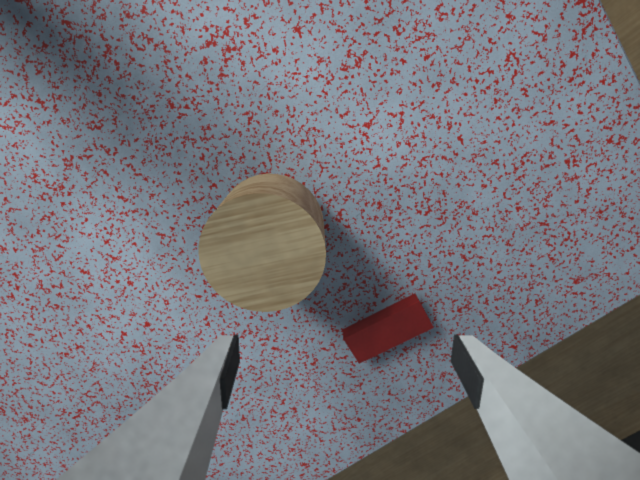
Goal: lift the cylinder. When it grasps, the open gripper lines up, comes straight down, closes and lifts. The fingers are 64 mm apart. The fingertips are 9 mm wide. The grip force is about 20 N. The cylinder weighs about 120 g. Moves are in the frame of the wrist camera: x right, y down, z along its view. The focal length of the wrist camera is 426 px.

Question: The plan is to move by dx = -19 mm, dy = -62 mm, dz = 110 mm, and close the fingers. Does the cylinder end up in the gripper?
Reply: No.

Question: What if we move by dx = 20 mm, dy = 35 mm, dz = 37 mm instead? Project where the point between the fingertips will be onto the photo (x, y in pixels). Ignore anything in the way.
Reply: (393, 414)

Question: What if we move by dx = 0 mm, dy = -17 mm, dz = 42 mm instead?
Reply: (339, 277)
